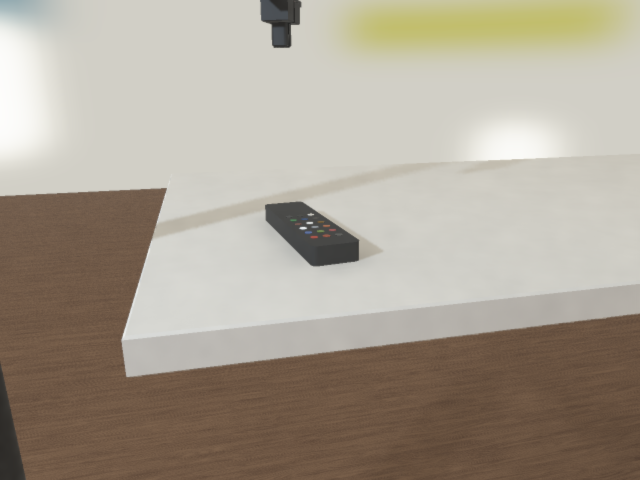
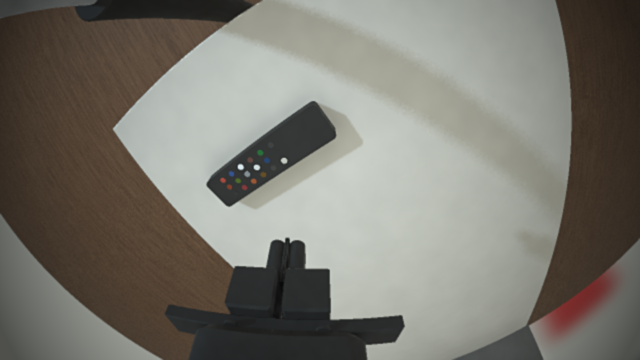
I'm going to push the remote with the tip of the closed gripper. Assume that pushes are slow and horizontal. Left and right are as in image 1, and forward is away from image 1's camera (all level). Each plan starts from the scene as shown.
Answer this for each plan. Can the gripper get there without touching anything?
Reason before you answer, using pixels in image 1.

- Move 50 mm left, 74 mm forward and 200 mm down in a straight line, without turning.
Path of the gripper's tip: (281, 47) to (251, 218)
Height above the table: 187 mm to -13 mm
After 206 mm, a finger hits the table at (246, 209).
Answer: No

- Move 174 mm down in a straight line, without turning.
Path of the gripper's tip: (281, 47) to (286, 212)
Height above the table: 187 mm to 13 mm
After 169 mm, a finger hits the remote at (293, 208).
Answer: No
